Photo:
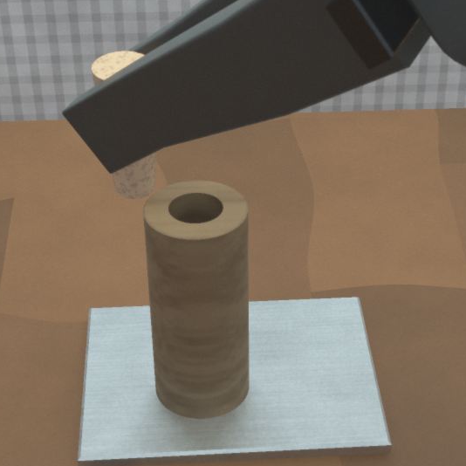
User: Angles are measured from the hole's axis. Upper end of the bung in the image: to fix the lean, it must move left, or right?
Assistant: right
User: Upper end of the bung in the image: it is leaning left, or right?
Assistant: left
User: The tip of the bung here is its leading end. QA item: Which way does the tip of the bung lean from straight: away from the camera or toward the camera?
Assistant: The tip leans 3° away from the camera.
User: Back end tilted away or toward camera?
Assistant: toward
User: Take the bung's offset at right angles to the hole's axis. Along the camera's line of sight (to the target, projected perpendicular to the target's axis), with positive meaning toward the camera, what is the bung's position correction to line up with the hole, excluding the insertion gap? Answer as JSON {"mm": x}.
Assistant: {"mm": 8.9}
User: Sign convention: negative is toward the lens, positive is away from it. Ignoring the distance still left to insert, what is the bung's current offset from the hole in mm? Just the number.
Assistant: 8.9
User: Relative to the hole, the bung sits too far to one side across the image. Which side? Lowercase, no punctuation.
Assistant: left
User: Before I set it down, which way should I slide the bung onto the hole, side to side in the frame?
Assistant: Right
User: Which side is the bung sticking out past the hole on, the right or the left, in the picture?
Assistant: left
